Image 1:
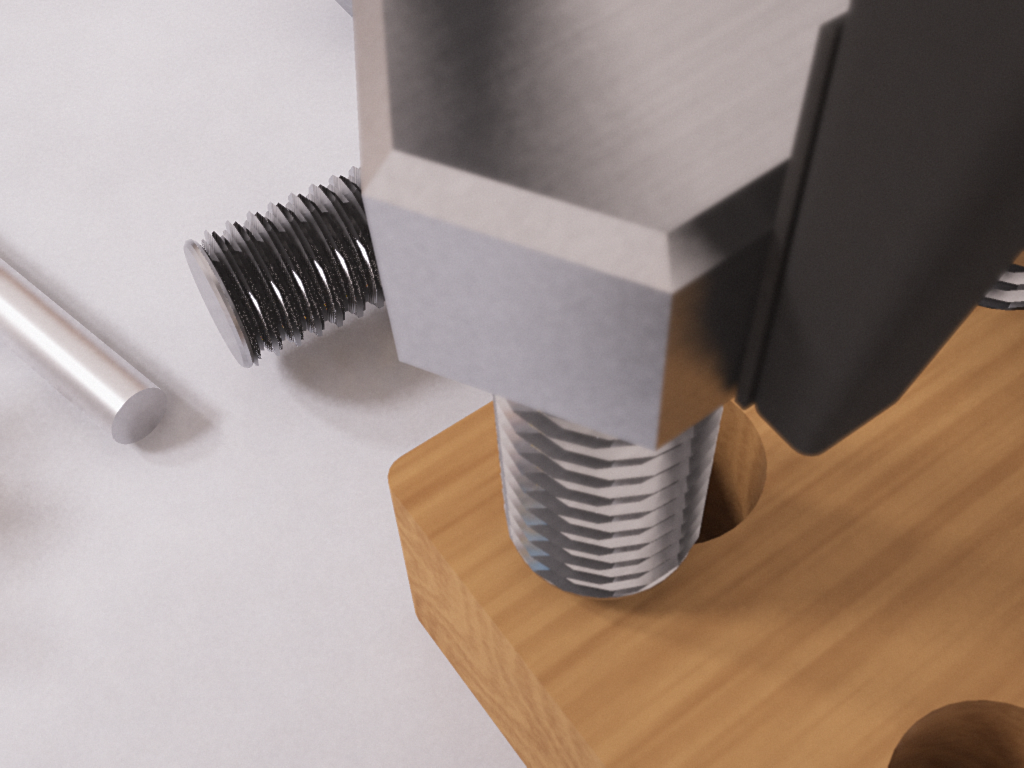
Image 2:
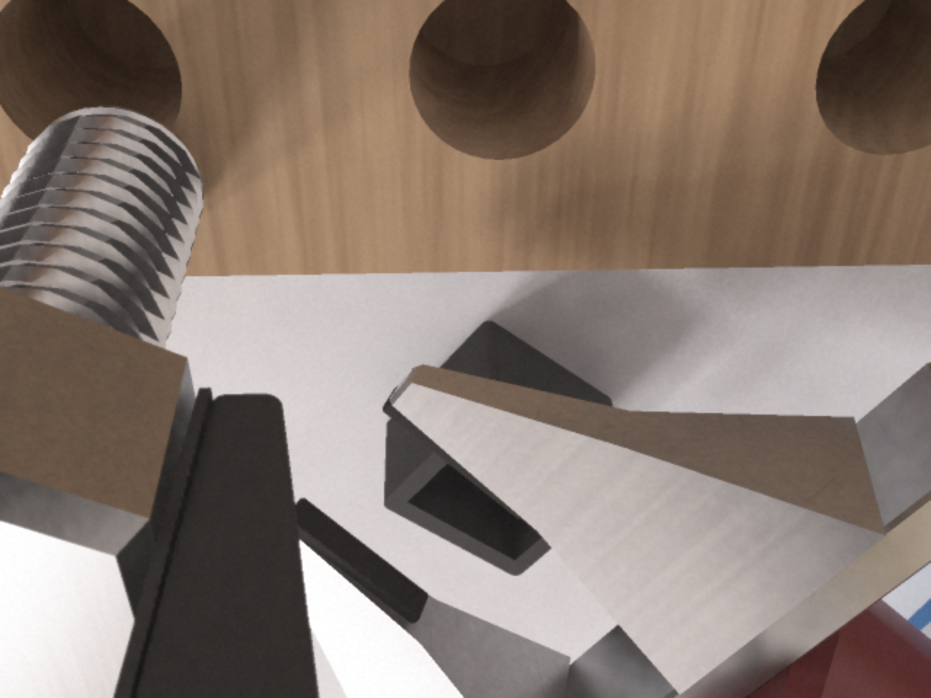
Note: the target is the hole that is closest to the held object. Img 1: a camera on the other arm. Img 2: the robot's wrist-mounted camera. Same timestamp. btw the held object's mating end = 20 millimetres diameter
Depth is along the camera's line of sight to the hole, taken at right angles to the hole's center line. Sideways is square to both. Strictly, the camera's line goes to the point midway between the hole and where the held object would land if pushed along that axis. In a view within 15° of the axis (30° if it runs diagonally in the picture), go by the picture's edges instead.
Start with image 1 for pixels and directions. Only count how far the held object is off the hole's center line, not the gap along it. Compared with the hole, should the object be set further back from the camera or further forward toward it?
Further back
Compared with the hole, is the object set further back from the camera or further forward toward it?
Further forward
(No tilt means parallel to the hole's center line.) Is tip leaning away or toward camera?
away
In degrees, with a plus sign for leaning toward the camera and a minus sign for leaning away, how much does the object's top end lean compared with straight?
+3°
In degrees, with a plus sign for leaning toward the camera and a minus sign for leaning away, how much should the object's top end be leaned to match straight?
-3°
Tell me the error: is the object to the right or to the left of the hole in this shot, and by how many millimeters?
To the left, 6.1 millimeters
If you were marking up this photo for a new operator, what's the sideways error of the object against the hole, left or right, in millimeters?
Left, 6.1 mm
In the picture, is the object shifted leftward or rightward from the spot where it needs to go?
It's shifted leftward.
